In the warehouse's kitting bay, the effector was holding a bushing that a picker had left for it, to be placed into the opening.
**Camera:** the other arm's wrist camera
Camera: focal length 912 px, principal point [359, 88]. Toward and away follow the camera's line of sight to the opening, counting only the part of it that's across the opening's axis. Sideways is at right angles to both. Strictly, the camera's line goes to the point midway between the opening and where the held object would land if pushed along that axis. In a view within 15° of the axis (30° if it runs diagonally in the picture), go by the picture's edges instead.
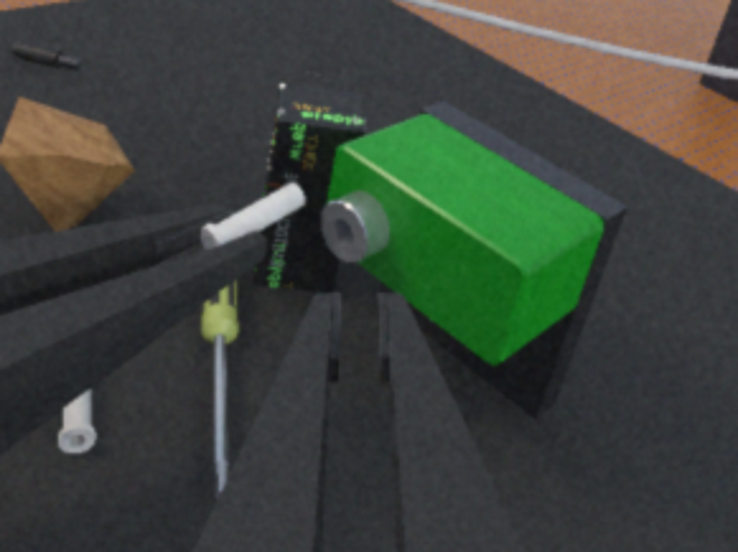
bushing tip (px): [296, 194]
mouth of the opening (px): [343, 232]
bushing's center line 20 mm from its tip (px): [241, 225]
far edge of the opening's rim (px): [334, 235]
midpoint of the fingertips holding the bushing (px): [245, 229]
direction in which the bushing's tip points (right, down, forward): [0.72, -0.36, 0.59]
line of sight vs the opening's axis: 51°
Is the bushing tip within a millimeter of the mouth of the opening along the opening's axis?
no
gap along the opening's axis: 5.2 mm
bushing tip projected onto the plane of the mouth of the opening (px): [309, 189]
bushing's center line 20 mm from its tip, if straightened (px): [243, 216]
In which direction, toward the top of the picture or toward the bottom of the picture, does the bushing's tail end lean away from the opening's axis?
down
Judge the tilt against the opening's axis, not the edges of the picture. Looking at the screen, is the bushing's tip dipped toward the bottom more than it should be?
No
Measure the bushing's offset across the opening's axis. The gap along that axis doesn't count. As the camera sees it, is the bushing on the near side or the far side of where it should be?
the far side
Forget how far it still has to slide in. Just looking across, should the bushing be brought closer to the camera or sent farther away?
closer
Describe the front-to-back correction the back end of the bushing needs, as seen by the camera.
Leaning toward the camera
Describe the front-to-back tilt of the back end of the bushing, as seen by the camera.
Leaning away from the camera
